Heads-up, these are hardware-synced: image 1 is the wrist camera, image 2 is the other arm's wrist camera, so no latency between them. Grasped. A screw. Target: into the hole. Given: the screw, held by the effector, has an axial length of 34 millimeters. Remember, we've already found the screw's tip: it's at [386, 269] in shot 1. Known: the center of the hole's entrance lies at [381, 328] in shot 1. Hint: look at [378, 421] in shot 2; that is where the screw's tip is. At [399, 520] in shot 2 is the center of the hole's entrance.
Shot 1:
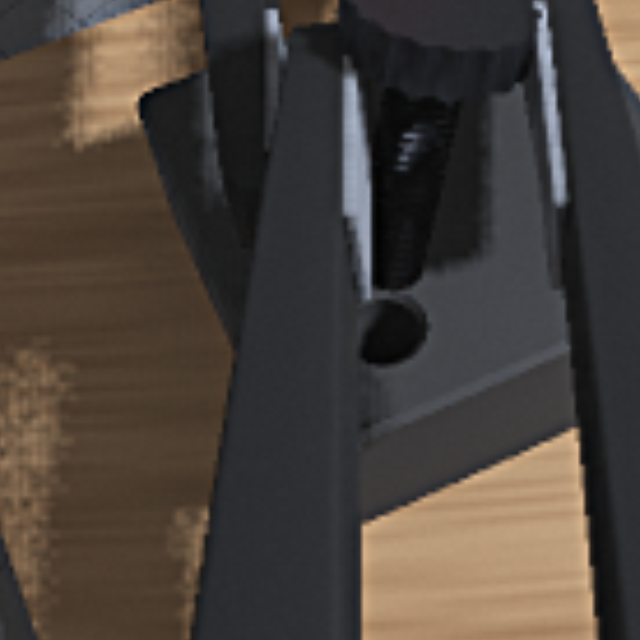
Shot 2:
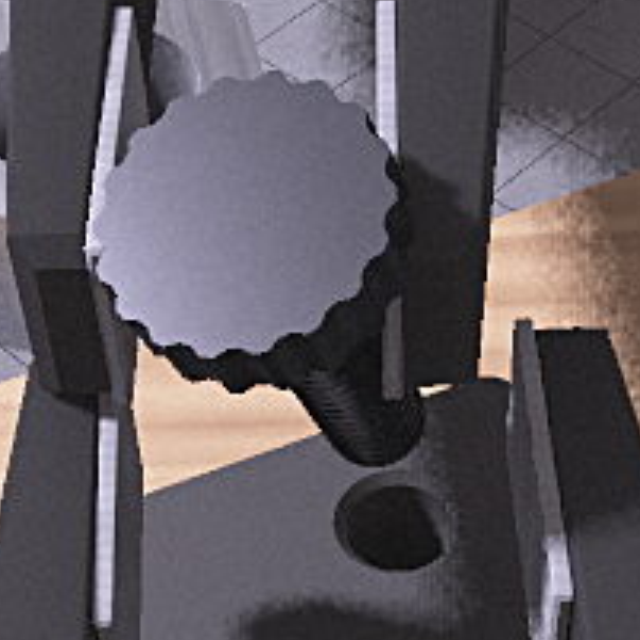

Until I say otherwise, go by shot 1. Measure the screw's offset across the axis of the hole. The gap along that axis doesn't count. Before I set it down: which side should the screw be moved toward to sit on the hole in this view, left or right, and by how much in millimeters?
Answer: Left, 1.5 millimeters

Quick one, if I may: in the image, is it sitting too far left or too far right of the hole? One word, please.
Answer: right

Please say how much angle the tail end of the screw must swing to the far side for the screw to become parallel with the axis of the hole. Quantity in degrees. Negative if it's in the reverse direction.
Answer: -16.1

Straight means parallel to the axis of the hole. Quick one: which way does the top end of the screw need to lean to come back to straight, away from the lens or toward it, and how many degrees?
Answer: Toward the lens, 16.1°
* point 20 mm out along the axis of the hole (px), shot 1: [367, 232]
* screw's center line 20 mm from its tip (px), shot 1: [417, 117]
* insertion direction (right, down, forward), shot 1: [0.04, 0.63, 0.78]
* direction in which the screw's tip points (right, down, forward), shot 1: [-0.18, 0.83, 0.54]
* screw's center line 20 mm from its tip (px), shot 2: [304, 308]
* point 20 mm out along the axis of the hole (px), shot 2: [396, 352]
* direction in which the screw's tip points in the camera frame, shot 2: [0.28, 0.35, 0.89]
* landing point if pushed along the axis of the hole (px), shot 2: [381, 521]
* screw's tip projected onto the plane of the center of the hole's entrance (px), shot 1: [394, 326]

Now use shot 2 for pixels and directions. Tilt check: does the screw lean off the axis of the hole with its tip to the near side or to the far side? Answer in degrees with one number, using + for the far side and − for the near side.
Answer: 17.4

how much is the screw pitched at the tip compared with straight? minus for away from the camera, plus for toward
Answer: -17.4°
